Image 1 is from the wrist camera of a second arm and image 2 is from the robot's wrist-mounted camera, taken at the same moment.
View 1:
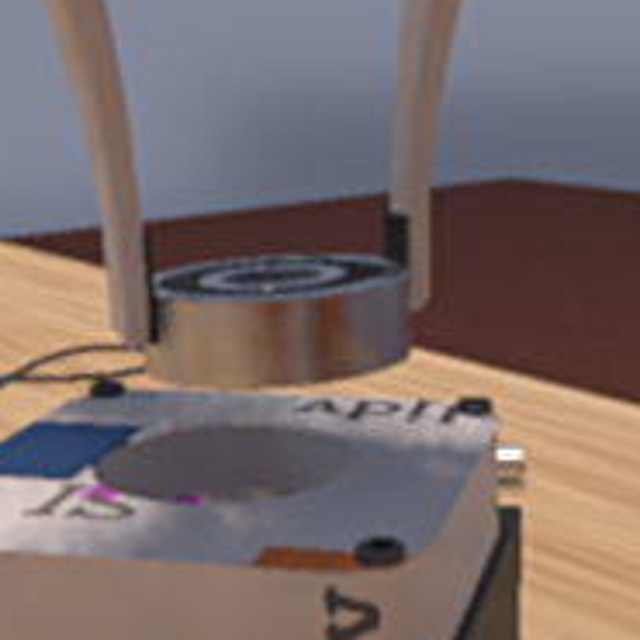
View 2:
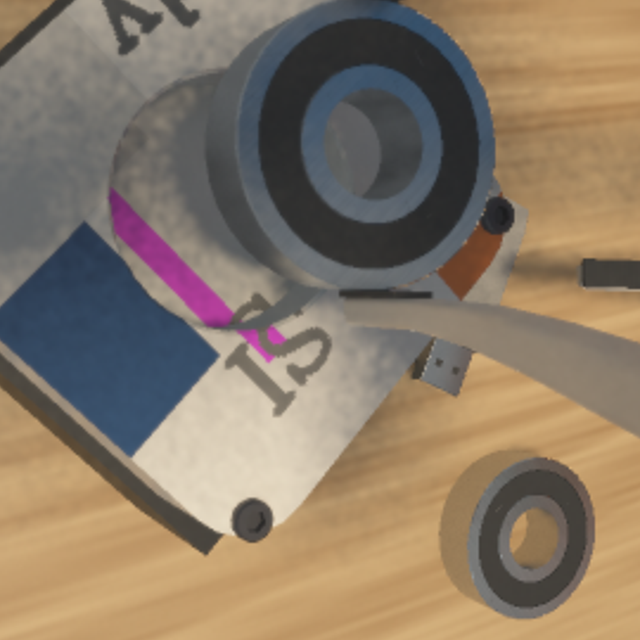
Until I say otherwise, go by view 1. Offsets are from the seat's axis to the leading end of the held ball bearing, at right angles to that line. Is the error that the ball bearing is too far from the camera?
No
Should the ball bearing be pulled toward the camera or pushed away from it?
pushed
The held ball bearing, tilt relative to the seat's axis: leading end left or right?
right
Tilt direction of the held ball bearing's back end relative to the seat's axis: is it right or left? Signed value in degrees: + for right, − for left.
-2
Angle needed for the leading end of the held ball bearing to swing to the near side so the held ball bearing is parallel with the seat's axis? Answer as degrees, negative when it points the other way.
-2
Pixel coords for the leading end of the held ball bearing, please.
(279, 358)
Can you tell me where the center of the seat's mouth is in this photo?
(225, 458)
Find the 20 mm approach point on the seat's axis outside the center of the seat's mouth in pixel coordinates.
(216, 333)
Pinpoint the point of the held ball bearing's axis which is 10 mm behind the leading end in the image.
(273, 291)
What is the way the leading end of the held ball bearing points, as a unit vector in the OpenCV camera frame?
[0.05, 0.93, 0.36]
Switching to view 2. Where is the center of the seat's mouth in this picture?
(239, 201)
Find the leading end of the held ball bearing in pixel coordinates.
(335, 152)
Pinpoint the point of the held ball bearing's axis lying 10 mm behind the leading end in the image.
(366, 146)
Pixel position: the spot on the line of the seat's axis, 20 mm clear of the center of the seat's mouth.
(294, 193)
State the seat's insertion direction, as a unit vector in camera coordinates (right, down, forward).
[-0.46, -0.01, 0.89]
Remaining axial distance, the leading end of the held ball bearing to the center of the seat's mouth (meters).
0.0169 m
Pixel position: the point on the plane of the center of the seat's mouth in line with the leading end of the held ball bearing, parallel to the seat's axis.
(285, 163)
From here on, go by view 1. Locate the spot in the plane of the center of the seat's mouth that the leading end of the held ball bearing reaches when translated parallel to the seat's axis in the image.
(285, 464)
